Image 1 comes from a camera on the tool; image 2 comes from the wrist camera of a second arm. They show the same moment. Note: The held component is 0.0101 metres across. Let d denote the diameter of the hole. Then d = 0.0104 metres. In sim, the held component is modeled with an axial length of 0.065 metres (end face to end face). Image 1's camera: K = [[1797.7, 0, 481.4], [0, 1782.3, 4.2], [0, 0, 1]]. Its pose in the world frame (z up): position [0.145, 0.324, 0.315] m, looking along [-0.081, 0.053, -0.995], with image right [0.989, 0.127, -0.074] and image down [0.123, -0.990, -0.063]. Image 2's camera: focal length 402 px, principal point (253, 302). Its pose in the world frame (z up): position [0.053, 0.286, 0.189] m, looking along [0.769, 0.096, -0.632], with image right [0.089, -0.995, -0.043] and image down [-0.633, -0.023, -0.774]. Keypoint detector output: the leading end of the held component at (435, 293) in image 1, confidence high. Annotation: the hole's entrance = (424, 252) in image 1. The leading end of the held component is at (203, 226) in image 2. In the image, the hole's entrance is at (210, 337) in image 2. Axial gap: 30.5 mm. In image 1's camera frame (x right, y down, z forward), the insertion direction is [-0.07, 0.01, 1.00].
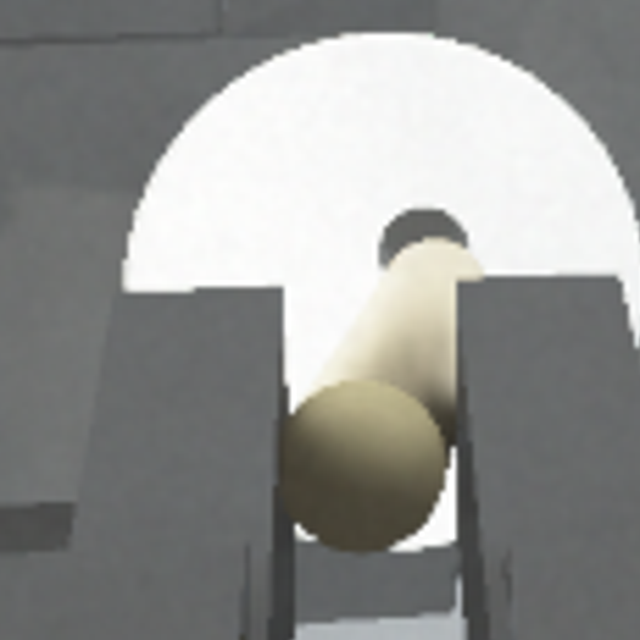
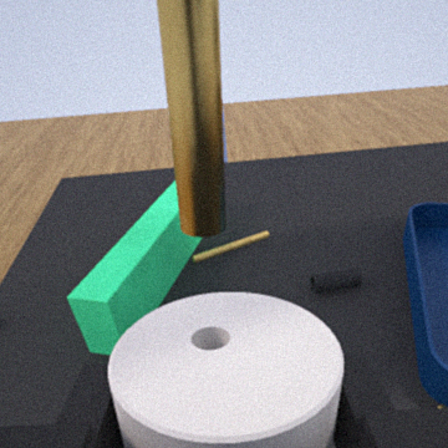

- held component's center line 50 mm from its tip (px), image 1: (385, 409)
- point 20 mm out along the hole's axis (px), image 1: (431, 278)
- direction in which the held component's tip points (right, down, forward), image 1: [0.04, 0.01, 1.00]
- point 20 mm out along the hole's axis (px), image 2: (206, 269)
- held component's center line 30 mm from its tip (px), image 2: (192, 71)
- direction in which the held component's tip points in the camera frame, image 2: [-0.01, 0.80, 0.61]
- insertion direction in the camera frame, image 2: [-0.01, 0.86, 0.52]
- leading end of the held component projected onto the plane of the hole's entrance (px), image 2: (210, 337)
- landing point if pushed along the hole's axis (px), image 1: (424, 251)

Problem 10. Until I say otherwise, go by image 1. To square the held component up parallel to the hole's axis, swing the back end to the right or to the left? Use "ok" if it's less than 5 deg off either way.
right

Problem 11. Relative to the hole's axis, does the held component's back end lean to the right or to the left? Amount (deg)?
left, 6 deg

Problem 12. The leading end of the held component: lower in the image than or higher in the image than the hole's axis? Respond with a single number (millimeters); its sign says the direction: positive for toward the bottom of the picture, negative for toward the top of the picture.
0
